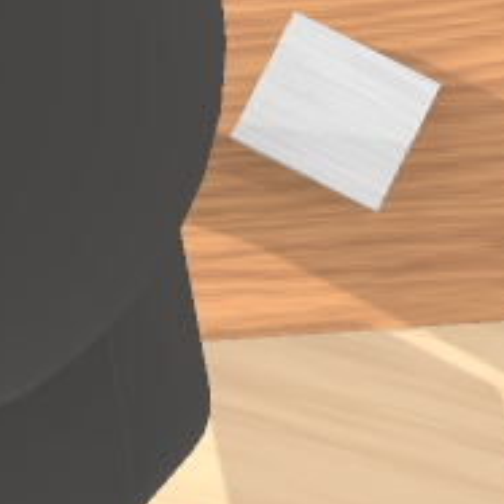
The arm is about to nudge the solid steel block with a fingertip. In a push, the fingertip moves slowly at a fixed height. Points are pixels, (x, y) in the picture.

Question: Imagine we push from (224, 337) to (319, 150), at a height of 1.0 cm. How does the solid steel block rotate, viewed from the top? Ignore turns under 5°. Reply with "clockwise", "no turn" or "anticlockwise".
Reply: no turn
